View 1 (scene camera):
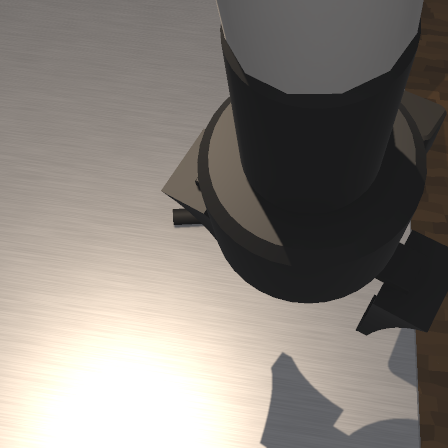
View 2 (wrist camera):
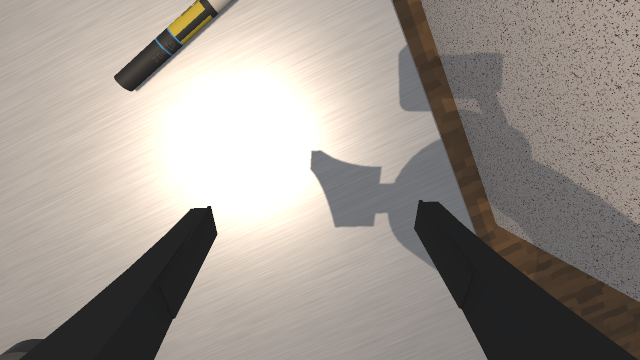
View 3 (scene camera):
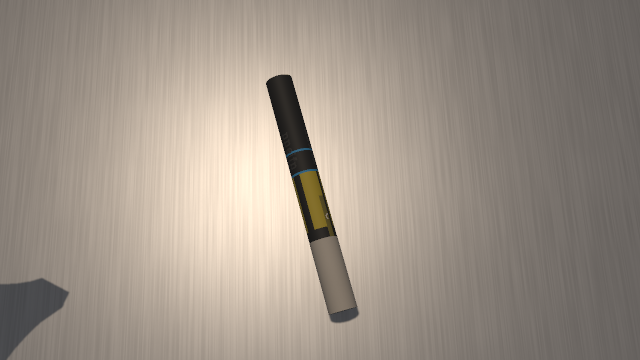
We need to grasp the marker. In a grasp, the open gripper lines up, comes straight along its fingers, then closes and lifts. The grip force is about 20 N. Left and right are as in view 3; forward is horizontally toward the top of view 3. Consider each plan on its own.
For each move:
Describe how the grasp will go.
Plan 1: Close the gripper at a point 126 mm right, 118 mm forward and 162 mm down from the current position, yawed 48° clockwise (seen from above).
A finger hits the table on the way in.
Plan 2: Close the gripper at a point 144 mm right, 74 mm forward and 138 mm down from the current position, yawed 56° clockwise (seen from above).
It's held firmly, and lifts cleanly.
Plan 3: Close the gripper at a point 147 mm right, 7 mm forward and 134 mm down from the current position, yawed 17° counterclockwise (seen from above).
A finger hits the marker on the way in.
